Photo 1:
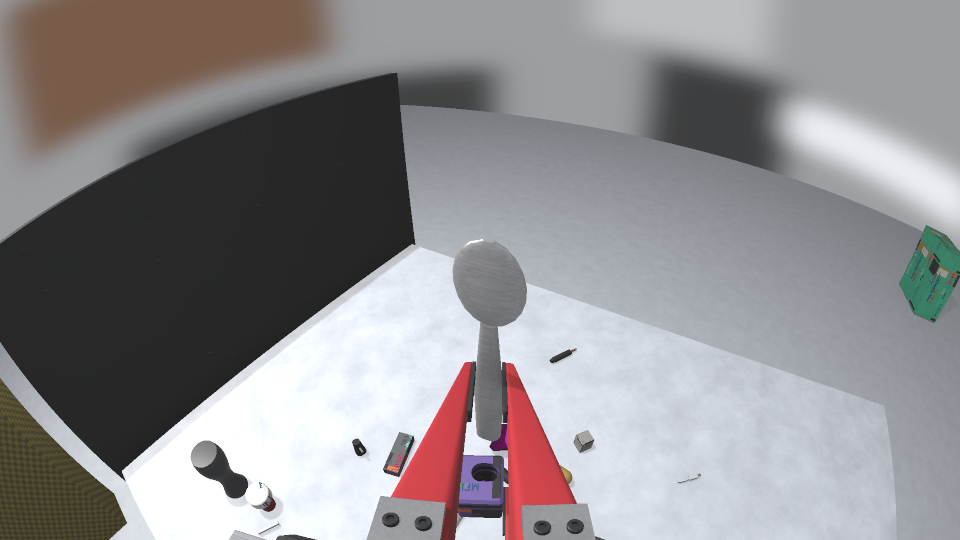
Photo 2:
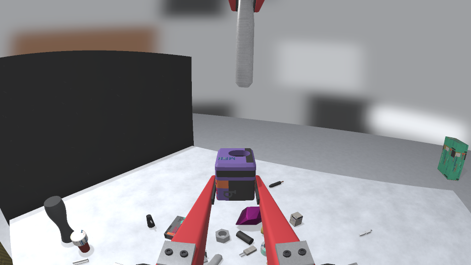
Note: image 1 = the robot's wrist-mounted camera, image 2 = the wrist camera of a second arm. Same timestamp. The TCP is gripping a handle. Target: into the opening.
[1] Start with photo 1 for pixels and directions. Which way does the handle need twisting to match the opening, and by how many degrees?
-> Counterclockwise, 20°
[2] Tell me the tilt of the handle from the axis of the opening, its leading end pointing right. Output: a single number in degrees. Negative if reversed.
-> -1
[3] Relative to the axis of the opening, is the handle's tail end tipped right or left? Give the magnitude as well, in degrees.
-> 1° right
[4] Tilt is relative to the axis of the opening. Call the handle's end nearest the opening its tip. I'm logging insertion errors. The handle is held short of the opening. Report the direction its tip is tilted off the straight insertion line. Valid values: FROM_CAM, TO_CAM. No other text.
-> FROM_CAM
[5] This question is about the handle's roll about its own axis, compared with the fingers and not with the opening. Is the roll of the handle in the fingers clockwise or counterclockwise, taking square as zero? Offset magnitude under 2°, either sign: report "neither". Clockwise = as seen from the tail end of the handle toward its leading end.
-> Clockwise
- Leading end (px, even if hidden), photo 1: [488, 434]
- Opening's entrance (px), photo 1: [485, 472]
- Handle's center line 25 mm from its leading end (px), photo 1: [488, 417]
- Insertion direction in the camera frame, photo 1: [0.03, 0.80, 0.59]
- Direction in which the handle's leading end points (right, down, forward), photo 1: [0.02, 0.73, 0.68]
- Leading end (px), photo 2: [243, 86]
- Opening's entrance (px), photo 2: [239, 153]
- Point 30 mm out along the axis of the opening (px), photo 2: [239, 121]
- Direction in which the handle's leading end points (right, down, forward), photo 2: [-0.02, 0.92, 0.38]
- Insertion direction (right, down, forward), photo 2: [0.00, 0.96, 0.28]
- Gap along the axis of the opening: 61.1 mm
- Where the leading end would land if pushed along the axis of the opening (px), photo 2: [243, 153]
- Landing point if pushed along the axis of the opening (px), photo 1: [489, 474]
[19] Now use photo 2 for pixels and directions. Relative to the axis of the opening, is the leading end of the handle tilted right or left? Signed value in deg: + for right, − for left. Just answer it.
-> -1
